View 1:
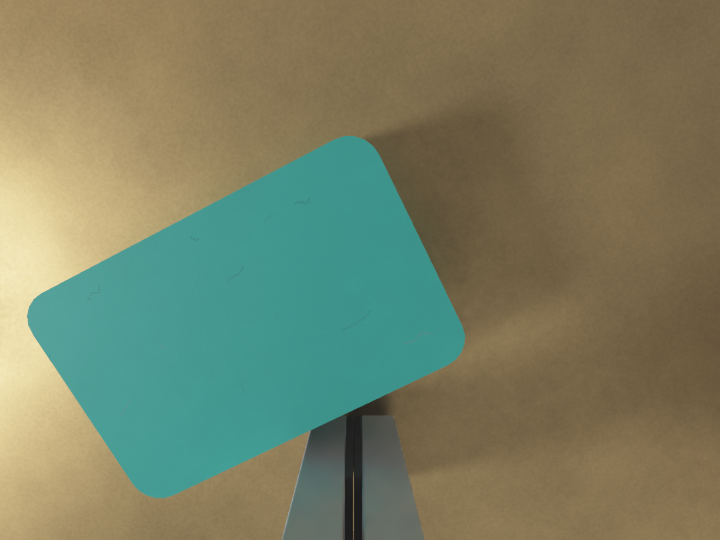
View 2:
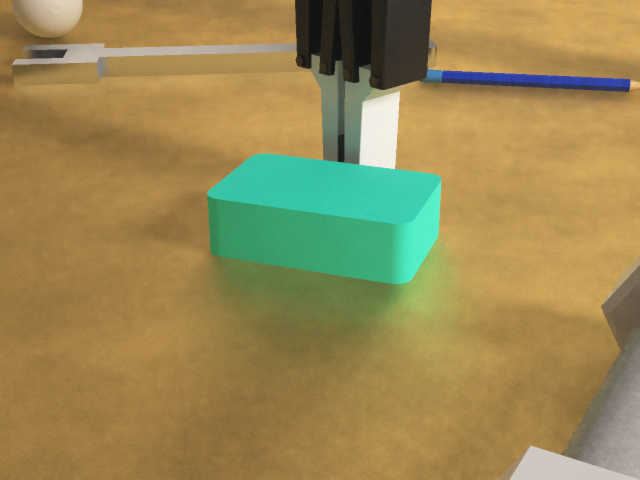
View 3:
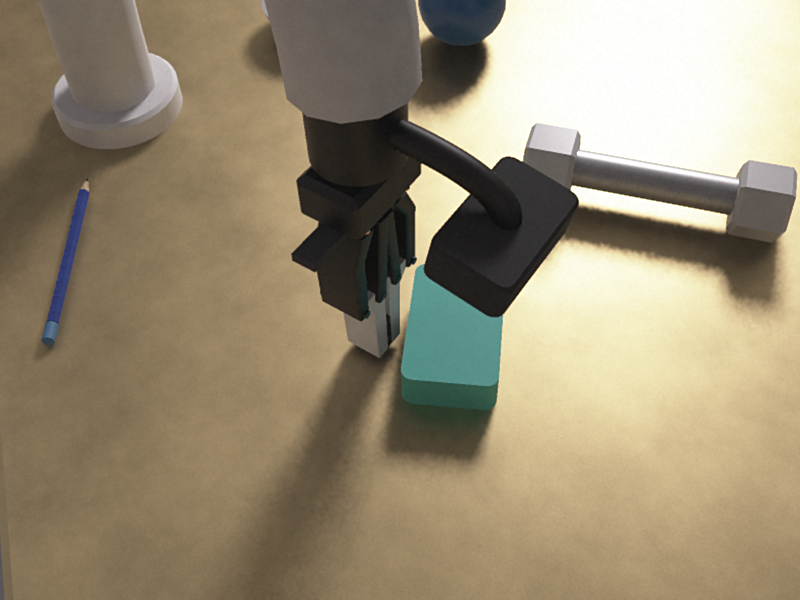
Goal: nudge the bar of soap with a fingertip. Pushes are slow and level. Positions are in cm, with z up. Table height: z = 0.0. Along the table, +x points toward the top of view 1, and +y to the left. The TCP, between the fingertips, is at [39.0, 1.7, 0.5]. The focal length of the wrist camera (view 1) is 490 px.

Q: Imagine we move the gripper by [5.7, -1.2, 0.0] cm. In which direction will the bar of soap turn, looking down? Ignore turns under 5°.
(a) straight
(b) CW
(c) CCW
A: c

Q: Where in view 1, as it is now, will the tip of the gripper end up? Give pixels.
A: [400, 245]

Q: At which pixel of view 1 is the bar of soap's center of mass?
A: [258, 314]

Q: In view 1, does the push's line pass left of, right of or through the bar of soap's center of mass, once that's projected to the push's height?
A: Right of it

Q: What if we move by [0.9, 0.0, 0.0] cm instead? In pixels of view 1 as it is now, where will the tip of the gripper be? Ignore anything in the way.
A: [353, 425]

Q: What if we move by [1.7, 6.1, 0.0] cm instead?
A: [119, 398]

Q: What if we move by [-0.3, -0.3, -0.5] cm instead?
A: [366, 455]
